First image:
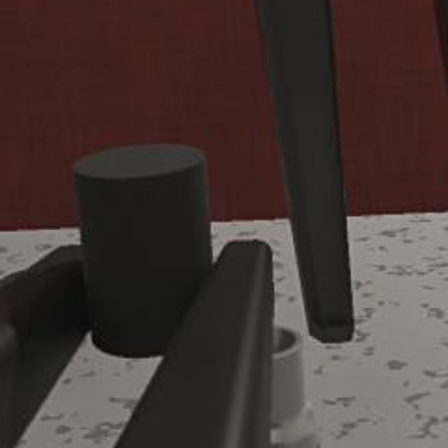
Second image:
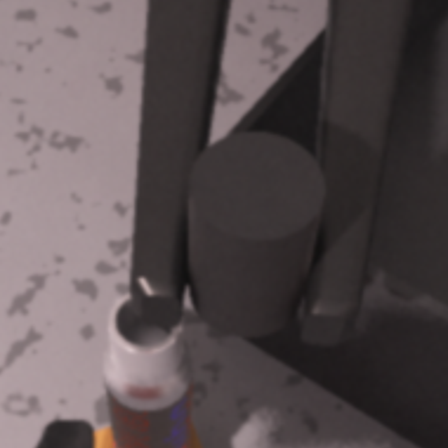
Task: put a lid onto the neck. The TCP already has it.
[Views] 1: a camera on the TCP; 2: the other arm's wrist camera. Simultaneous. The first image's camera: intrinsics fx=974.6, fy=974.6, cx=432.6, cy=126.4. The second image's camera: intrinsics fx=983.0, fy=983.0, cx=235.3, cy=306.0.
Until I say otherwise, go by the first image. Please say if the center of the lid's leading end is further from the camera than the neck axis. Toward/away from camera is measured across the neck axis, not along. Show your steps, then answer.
The first image: leading end at [155, 331], neck at [264, 341]
The second image: leading end at [245, 287], neck at [145, 320]
Let g be the gap along the axis, d the offset away from the first image's camera, and s the offset to the right in the first image
s ≈ -15.1 mm
In the first image it looks 2.9 mm out along the axis: 0.9 g + 0.43 d + 0.02 s = 2.9
In the second image it looks 3.9 mm out along the axis: 0.5 g - 0.87 d - 0.01 s = 3.9
Solving: g = 4.4 mm, d = -1.8 mm
Answer: no
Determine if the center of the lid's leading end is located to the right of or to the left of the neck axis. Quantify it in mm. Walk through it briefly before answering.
Leading end at [155, 331], neck at [264, 341]
Gap along the axis ≈ 4.4 mm
Pushed straight on, it lands at [158, 360]
Its miss has a component of 107.7 px to the left
Scale that way ≈ 7.13 px/mm
Offset = 107.7 / 7.13 = 15.1 mm
Answer: 15.1 mm left
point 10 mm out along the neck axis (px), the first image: [260, 277]
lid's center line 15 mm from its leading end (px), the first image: [146, 230]
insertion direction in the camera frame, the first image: [0.02, 0.97, 0.23]
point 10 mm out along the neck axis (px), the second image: [143, 284]
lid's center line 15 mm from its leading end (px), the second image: [252, 229]
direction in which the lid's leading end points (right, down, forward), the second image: [-0.05, 0.51, 0.86]
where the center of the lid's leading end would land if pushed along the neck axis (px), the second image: [244, 303]
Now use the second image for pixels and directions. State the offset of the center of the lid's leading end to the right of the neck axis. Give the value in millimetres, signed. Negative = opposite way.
+14.8
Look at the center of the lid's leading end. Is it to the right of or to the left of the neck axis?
right
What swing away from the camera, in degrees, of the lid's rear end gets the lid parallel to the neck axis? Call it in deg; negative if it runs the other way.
0
